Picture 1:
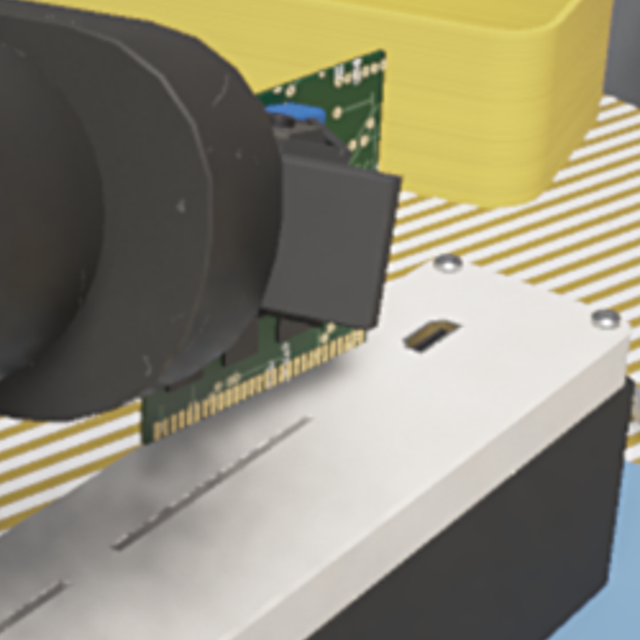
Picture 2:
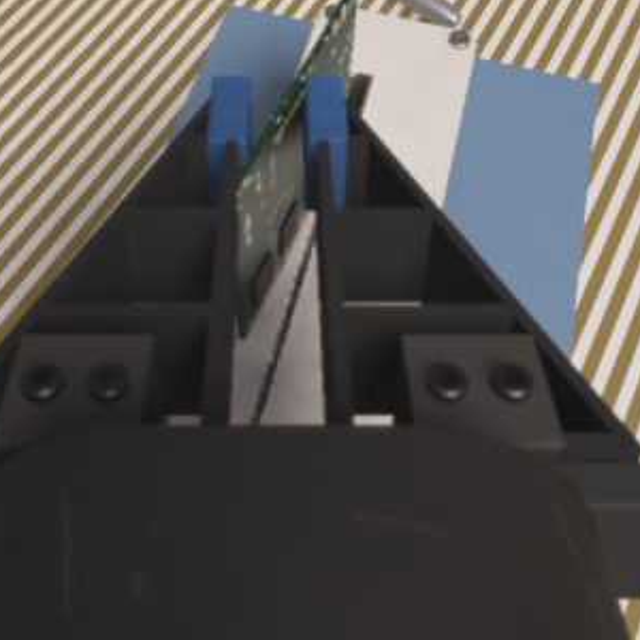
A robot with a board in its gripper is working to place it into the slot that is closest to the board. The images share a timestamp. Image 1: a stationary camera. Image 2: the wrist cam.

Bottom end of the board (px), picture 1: [258, 391]
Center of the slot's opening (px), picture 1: [217, 479]
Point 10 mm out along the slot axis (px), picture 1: [219, 433]
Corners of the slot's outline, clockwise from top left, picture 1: [112, 545], [304, 415], [312, 418], [121, 549]
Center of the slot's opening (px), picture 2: [287, 315]
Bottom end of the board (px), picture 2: [294, 237]
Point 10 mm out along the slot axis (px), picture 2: [288, 298]
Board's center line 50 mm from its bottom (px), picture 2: [296, 117]
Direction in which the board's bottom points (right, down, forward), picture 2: [0.01, 0.59, 0.81]
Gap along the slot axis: 0.011 m
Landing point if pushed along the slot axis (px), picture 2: [294, 258]
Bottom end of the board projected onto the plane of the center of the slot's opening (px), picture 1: [256, 439]
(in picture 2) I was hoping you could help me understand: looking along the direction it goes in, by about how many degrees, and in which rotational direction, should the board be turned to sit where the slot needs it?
8.7° counterclockwise
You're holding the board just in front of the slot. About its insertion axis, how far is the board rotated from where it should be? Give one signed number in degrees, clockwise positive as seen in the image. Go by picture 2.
+8.7°
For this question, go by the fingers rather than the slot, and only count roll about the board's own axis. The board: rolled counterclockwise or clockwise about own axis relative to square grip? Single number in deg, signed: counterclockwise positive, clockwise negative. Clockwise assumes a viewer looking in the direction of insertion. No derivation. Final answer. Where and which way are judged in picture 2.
-25.1
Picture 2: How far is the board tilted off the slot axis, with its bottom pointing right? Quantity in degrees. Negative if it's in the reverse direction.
0.1
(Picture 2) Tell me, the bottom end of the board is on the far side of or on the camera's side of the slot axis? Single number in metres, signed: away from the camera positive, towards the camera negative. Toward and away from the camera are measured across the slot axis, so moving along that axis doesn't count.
0.016
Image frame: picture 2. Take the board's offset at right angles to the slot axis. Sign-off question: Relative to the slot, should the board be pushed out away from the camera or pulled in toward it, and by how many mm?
In toward the camera, 16 mm
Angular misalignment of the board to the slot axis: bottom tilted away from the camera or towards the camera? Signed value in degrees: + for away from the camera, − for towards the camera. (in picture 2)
0.0
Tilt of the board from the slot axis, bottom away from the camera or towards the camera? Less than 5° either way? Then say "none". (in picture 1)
none
